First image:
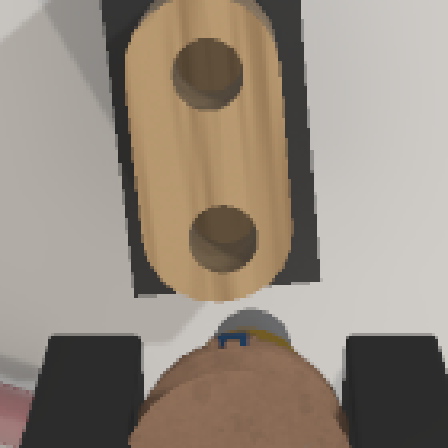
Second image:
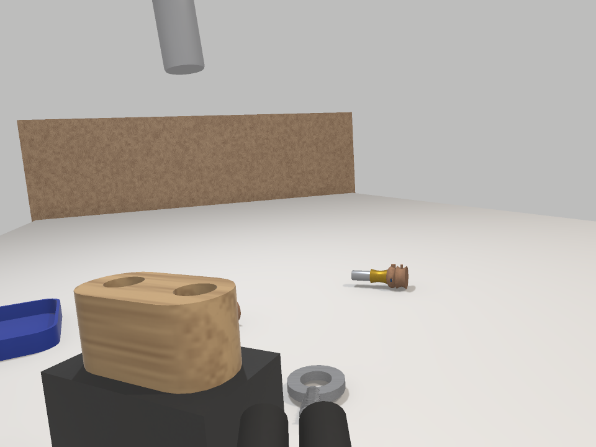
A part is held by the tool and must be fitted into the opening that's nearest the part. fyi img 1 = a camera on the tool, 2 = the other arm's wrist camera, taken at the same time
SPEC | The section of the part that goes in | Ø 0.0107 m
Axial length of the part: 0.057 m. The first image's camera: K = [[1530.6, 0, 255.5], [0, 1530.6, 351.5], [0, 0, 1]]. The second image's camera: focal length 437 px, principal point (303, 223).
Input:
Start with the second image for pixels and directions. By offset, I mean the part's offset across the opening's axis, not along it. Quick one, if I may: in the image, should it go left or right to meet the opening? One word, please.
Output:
left

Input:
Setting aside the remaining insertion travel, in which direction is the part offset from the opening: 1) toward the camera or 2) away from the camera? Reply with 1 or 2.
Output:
2

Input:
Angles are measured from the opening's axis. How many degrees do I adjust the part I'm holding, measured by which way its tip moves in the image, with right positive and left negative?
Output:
-4°

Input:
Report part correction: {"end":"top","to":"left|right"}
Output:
{"end":"top","to":"right"}

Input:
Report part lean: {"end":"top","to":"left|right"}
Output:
{"end":"top","to":"left"}
